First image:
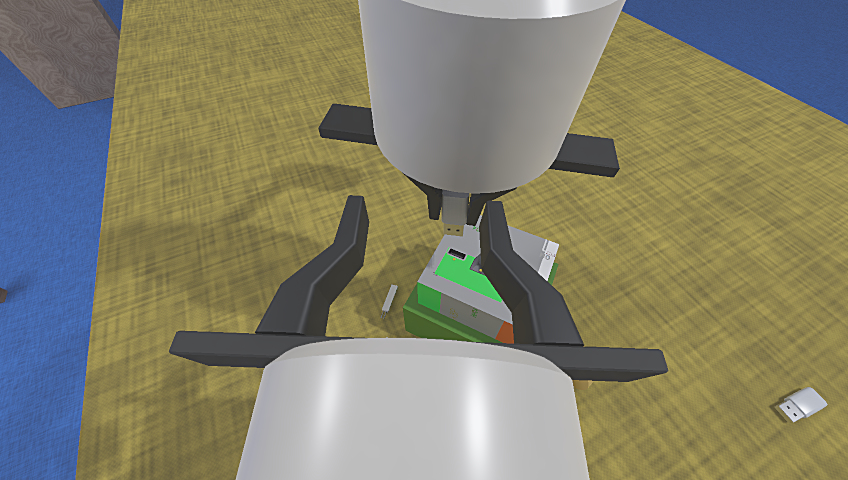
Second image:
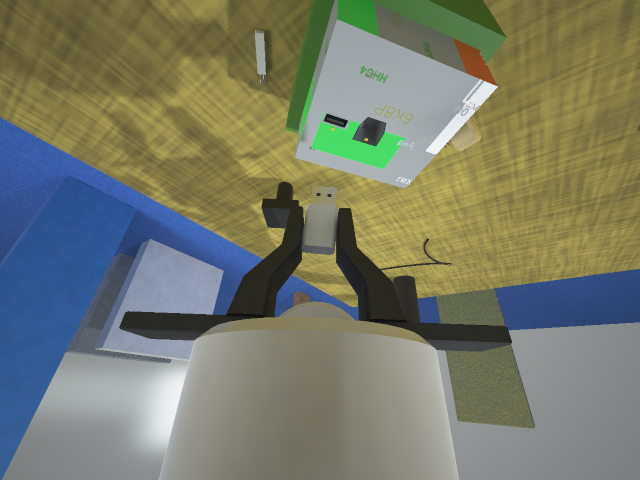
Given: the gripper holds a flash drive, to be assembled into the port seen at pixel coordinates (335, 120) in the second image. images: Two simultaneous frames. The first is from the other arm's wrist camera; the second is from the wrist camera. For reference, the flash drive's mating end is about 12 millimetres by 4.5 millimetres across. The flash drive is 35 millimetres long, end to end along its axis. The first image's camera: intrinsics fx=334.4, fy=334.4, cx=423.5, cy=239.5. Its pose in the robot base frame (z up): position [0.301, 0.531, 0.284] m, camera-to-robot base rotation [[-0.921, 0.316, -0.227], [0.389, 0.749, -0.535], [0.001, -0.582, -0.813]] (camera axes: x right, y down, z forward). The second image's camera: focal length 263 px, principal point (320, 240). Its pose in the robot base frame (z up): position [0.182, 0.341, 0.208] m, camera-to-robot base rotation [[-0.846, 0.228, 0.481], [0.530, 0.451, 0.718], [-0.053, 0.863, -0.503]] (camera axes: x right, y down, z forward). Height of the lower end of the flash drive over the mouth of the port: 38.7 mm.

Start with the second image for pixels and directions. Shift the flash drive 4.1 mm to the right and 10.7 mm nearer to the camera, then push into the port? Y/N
No. Swing the flash drive's rear end 2° to the right, pivoting on its tip. Roll it 16° clockwise, as seen from its rear end. Then make that move, and guide it straight in.
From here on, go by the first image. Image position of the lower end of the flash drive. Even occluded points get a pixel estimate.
(453, 232)
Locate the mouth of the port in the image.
(457, 253)
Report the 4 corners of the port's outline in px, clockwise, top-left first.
(450, 248), (466, 254), (463, 259), (447, 253)
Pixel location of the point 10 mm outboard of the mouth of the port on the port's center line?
(458, 246)
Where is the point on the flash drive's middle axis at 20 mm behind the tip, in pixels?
(454, 211)
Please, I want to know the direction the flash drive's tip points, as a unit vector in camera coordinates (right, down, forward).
[0.04, 0.60, 0.80]
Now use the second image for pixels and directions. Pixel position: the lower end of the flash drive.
(324, 189)
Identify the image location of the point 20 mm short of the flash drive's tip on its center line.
(321, 222)
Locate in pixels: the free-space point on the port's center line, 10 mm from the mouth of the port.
(335, 133)
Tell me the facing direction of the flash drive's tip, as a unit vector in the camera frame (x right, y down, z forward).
[0.10, -0.85, 0.51]
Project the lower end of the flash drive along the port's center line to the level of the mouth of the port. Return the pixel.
(327, 137)
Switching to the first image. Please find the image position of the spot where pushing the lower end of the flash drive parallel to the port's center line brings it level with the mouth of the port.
(449, 265)
